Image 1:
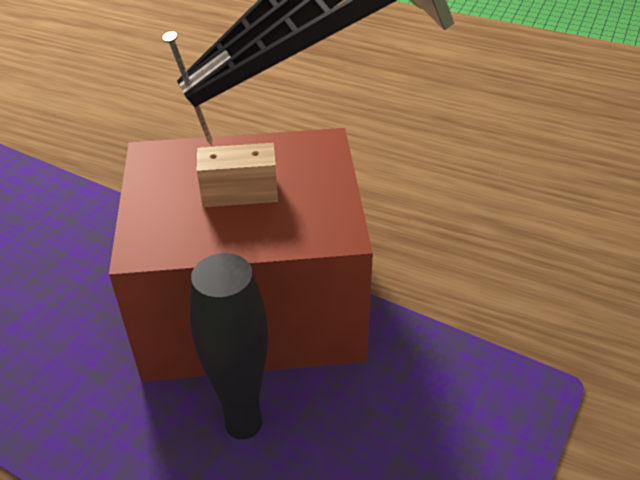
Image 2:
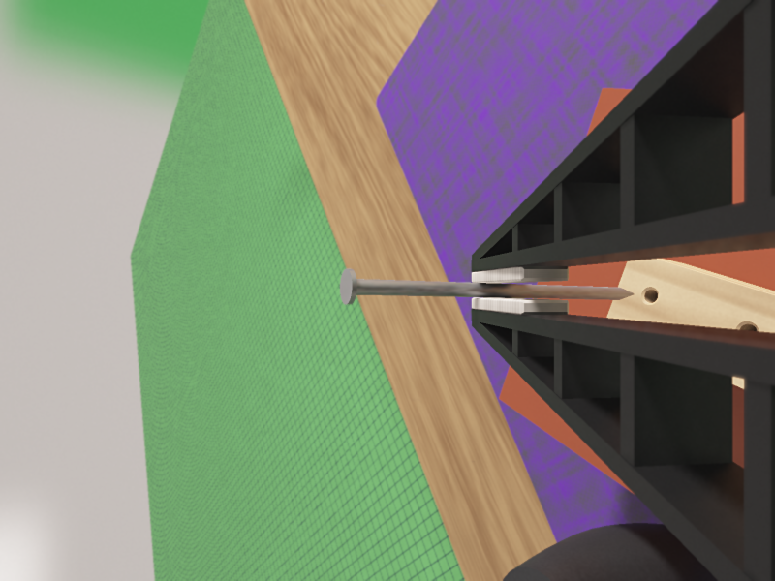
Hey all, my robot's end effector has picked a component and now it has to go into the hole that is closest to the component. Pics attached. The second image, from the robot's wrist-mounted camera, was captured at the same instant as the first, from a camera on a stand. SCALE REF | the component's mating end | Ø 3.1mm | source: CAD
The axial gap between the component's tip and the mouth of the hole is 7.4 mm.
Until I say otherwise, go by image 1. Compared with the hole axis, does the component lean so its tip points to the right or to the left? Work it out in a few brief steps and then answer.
Tip at (212, 145)
50 mm back along its center line: (184, 75)
If it were straight, that would be at (201, 65)
The difference has a component of 17.3 px to the left
At about 2.0 px/mm, that's 17.3 / 2.0 = 8.6 mm
Its rear end leans asin(8.6 / 50) = 10° that way, so its tip points to the right
So: Right

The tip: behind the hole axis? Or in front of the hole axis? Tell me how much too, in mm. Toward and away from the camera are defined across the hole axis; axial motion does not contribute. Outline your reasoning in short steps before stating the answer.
Image 1: tip at (212, 145), hole at (213, 156)
Image 2: tip at (633, 294), hole at (649, 295)
Let g be the gap along the axis, d the offset away from image 1's camera, and s the offset to the right in image 1
s ≈ 0.0 mm
In image 1 it looks 5.8 mm out along the axis: 0.8 g + 0.6 d = 5.8
In image 2 it looks 0.1 mm across the axis (down is positive): -0.99 d + 0.11 s = 0.1
Solving: g = 7.3 mm, d = -0.1 mm
So: In front, 0.1 mm

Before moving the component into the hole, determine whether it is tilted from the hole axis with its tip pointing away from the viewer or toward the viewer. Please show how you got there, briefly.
Tip at (212, 145)
50 mm back along its center line: (184, 75)
If it were straight, that would be at (201, 65)
The difference has a component of 5.7 px toward the viewer
At about 1.02 px/mm, that's 5.7 / 1.02 = 5.6 mm
Its rear end leans asin(5.6 / 50) = 6° that way, so its tip points away from the viewer
So: Away
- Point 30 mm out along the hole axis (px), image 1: (207, 111)
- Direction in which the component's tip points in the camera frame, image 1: [0.16, 0.62, 0.77]
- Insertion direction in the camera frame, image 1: [0.01, 0.73, 0.68]
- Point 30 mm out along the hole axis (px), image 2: (575, 284)
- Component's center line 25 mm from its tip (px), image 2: (551, 291)
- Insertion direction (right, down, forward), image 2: [0.81, 0.09, 0.57]
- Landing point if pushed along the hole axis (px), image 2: (649, 296)
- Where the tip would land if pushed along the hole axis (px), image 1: (213, 156)

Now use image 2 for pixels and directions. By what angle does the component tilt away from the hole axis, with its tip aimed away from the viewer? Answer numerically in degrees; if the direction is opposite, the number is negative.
-11

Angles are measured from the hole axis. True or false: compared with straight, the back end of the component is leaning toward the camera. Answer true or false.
false
